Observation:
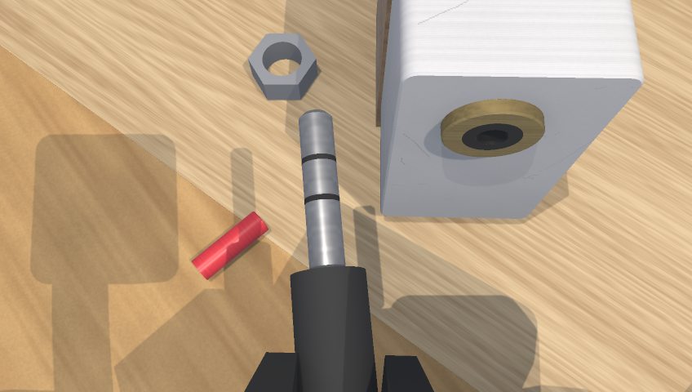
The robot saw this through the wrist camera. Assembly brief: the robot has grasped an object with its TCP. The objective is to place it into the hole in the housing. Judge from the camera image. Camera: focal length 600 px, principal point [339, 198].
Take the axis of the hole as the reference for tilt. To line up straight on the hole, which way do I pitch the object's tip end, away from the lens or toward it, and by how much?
Away from the lens, 5°
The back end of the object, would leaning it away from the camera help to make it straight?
No
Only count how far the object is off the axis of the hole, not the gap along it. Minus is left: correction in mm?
34.1 mm
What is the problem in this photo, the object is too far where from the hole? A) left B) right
A
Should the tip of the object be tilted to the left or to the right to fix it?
The tip should be tilted to the right.
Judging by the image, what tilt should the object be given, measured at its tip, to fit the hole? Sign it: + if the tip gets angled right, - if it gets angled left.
6°
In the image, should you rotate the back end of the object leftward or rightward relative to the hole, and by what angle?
Leftward, 6°
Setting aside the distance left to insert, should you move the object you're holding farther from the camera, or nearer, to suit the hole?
Farther
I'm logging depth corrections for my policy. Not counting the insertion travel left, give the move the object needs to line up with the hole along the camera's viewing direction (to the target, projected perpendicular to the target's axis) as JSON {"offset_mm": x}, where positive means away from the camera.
{"offset_mm": 12.6}
